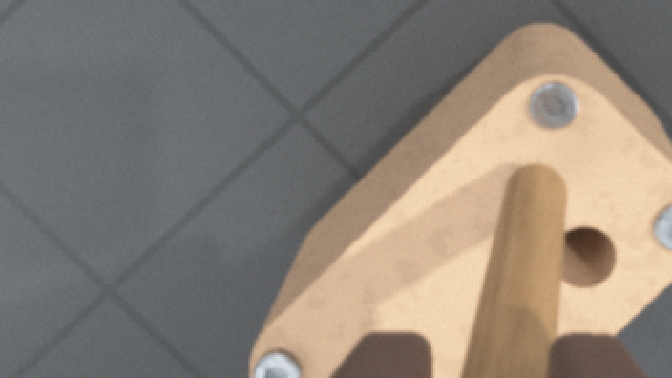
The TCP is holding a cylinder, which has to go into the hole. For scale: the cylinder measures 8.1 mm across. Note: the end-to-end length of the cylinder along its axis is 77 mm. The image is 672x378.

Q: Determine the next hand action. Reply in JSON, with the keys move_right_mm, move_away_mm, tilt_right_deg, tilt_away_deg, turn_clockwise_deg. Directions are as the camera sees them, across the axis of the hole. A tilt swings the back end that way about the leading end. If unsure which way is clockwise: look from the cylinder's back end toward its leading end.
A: {"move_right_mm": 5.0, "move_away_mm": 13.0, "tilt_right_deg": 5, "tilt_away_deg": 1, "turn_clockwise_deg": 0}
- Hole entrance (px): (584, 257)
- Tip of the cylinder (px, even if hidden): (536, 190)
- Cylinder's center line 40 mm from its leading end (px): (514, 334)
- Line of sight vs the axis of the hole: 23 degrees
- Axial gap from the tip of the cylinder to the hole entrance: 7 mm
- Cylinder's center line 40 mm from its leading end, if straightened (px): (551, 335)
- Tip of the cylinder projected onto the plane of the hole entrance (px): (534, 174)
